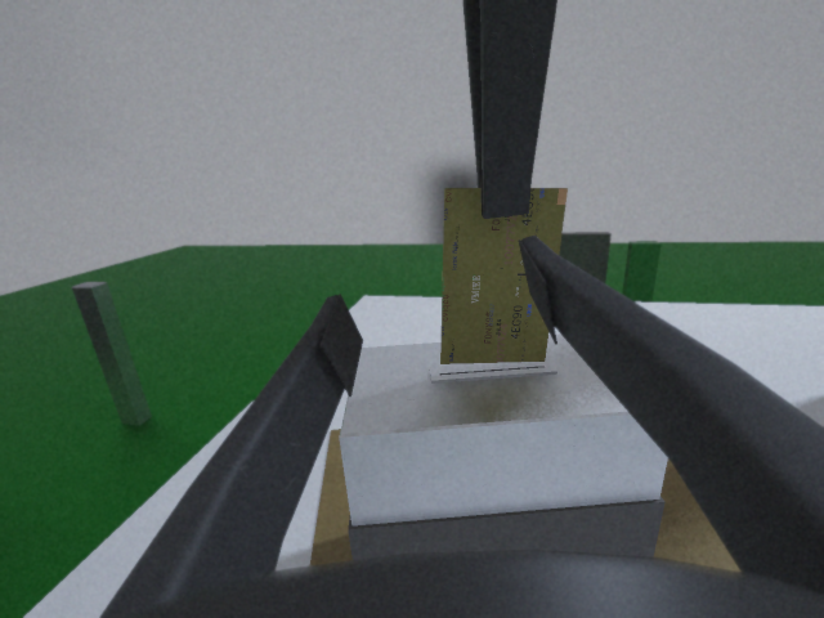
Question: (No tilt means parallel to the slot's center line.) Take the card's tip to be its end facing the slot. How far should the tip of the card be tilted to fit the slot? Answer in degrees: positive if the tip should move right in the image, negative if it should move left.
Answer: +3.2°
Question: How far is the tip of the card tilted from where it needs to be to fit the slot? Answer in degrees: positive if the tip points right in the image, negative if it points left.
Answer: -3.2°
